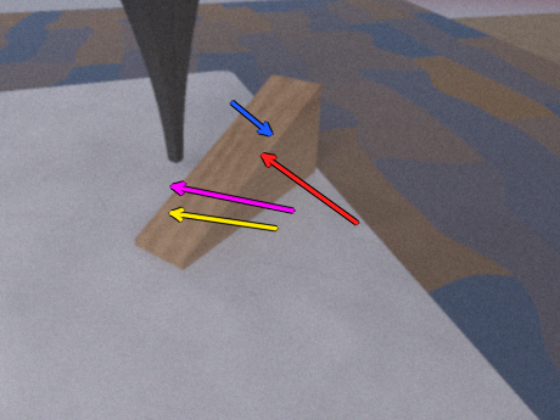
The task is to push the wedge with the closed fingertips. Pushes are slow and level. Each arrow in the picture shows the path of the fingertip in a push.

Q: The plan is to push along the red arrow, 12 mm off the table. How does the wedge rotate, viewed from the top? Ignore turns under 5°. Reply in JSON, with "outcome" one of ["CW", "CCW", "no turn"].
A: {"outcome": "CCW"}
